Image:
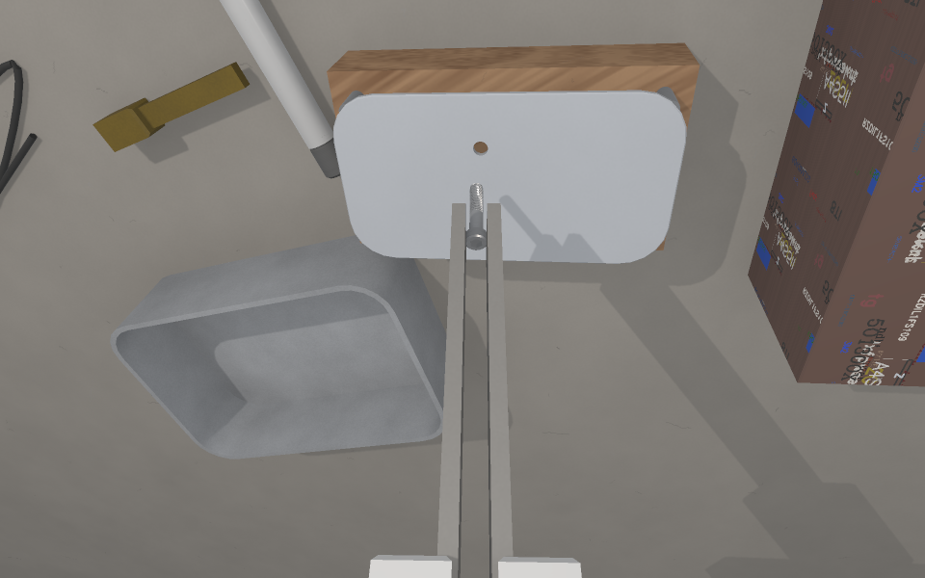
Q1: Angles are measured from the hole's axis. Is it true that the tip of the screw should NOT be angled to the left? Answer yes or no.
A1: yes
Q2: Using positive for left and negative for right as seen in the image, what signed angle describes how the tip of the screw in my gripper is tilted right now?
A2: 8°
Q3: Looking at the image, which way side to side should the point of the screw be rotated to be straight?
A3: Right
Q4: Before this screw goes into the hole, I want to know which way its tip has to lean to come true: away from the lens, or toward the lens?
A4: Away from the lens
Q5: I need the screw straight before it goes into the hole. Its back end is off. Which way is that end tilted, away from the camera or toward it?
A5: Away from the camera.
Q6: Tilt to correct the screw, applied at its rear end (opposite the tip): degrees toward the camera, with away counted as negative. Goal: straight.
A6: 12°
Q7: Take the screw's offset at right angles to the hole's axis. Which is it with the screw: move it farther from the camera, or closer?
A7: Move it closer to the camera, 8.0 mm.
